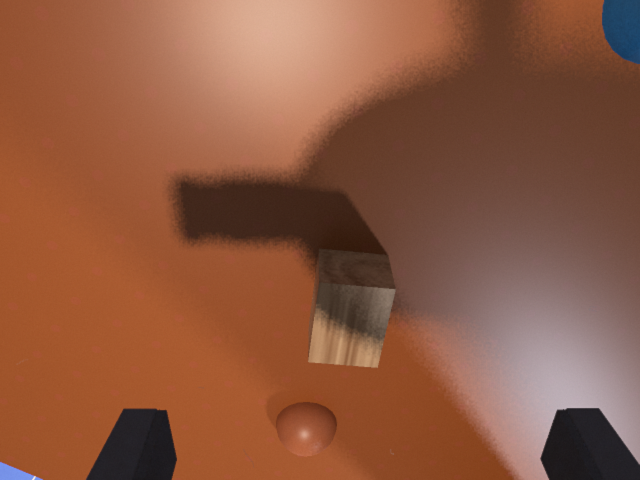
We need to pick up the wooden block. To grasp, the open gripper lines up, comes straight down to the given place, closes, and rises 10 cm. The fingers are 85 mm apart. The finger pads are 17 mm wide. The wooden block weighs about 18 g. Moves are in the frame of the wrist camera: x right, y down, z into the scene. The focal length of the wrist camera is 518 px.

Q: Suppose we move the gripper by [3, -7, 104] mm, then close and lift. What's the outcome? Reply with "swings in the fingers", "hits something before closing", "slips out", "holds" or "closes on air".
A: holds

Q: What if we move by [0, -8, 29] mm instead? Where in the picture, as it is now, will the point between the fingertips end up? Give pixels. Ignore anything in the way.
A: [352, 365]

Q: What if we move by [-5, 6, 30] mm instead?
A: [333, 417]

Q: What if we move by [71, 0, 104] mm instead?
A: [508, 342]

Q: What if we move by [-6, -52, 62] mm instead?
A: [329, 216]
